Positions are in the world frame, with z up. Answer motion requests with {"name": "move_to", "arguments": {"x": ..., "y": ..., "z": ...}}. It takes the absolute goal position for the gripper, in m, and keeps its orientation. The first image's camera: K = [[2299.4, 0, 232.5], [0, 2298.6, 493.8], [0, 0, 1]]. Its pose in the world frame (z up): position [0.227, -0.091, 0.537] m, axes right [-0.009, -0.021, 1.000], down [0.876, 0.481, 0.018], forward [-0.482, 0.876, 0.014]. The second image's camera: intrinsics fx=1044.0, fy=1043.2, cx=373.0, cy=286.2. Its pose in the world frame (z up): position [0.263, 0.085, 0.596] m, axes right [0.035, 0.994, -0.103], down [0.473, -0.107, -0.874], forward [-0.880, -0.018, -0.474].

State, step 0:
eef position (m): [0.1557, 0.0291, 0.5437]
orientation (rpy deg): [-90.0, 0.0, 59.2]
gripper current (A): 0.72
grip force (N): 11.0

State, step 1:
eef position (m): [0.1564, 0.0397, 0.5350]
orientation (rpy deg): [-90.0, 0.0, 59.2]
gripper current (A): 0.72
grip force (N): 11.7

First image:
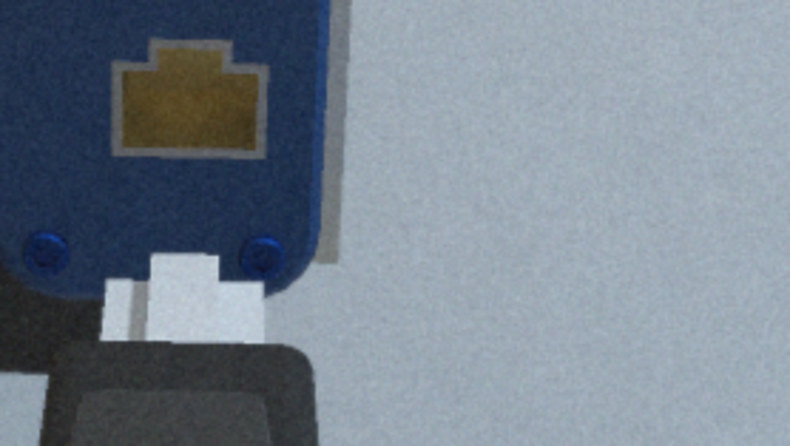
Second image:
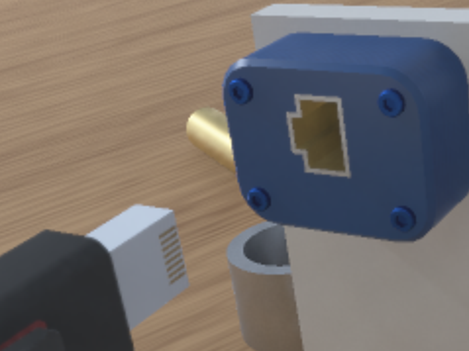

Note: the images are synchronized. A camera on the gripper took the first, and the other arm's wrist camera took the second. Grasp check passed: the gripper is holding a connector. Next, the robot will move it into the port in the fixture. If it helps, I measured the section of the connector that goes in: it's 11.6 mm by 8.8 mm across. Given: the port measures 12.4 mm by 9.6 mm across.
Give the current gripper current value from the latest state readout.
0.72 A

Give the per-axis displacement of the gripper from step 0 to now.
[0.0007, 0.0106, -0.0087]

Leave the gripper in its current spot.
{"name": "move_to", "arguments": {"x": 0.1564, "y": 0.0397, "z": 0.5350}}

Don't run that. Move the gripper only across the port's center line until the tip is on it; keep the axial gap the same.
{"name": "move_to", "arguments": {"x": 0.1563, "y": 0.0395, "z": 0.5348}}
